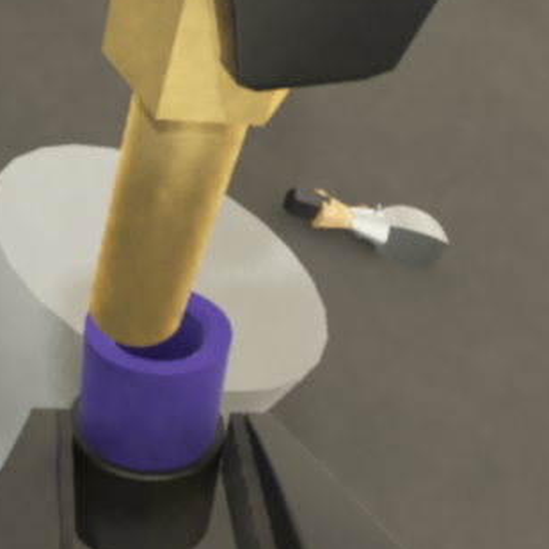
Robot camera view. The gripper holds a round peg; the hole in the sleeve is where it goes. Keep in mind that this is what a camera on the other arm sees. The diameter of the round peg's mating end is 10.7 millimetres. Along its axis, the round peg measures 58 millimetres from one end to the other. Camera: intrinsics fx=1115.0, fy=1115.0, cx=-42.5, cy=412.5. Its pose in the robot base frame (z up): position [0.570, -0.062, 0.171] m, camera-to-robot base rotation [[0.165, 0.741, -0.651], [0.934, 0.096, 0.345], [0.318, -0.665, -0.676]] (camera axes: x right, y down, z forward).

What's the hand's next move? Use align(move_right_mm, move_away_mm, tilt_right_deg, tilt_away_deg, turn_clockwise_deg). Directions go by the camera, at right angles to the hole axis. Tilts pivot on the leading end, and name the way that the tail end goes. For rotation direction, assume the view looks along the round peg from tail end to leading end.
align(3.0, 14.6, -6, 16, 0)
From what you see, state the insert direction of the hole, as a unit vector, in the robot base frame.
[0.11, 0.33, -0.94]
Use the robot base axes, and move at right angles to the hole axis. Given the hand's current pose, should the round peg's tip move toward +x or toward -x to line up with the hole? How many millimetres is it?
12.6 mm -x
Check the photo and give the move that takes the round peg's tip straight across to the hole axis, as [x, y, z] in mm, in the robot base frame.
[-12.6, 7.9, 1.2]
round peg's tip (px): [135, 307]
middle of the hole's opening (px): [157, 327]
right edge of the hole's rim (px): [206, 331]
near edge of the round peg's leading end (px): [129, 345]
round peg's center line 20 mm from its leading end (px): [167, 190]
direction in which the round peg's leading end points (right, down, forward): [-0.03, 0.51, 0.86]
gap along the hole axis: 13.7 mm
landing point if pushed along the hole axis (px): [126, 396]
